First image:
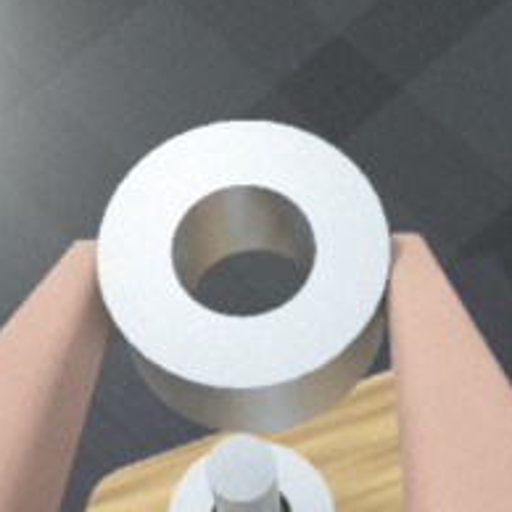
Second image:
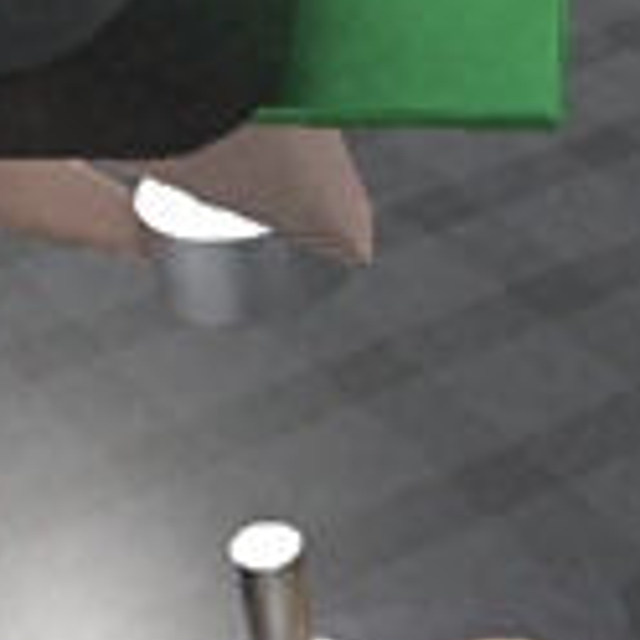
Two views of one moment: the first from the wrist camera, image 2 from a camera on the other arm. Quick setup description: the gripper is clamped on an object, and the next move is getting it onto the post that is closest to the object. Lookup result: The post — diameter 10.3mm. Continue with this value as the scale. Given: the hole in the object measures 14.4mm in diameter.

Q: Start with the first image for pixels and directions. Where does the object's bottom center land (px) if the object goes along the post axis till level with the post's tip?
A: [268, 440]

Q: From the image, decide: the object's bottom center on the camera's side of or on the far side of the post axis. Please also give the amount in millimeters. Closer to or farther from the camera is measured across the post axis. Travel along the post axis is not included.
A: 4 mm to the far side

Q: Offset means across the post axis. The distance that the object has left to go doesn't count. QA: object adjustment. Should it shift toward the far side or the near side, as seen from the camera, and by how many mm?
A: Near side, 4 mm

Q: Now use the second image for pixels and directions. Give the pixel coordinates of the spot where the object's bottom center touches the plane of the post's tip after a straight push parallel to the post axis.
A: [296, 531]

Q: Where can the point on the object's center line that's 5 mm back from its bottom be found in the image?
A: [250, 246]

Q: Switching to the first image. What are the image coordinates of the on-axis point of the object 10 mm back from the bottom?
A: [247, 271]

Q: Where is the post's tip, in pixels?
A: [241, 467]

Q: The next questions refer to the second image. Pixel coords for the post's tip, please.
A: [266, 545]

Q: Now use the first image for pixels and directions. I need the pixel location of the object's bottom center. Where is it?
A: [254, 309]

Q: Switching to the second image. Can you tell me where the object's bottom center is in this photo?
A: [256, 275]

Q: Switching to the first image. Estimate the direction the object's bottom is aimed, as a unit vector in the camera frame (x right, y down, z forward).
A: [0.01, 0.30, 0.95]

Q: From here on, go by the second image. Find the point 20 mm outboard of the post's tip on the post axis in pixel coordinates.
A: [249, 447]

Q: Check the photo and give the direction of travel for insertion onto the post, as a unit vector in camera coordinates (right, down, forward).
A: [0.00, 0.80, 0.60]
